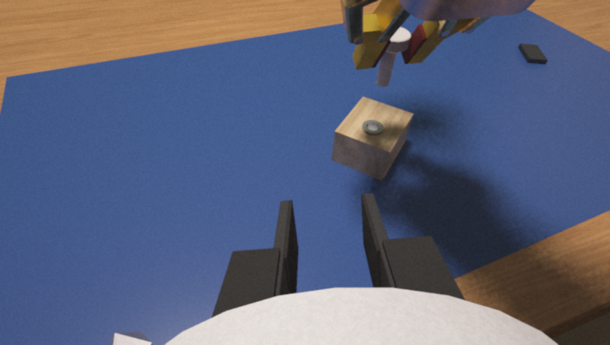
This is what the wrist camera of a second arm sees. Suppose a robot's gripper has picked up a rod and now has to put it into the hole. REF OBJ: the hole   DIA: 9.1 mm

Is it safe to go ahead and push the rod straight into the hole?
Yes. It's lined up and straight, so slide it straight in.
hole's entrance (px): (372, 126)
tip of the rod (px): (382, 83)
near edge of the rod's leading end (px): (381, 86)
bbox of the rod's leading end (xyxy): [375, 79, 388, 86]
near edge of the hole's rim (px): (372, 130)
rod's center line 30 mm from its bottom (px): (392, 38)
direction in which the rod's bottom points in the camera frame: [-0.04, 0.69, 0.72]
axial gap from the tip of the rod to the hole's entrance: 35.3 mm
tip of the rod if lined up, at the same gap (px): (382, 83)
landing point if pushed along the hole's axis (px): (372, 126)
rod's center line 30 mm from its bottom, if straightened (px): (392, 38)
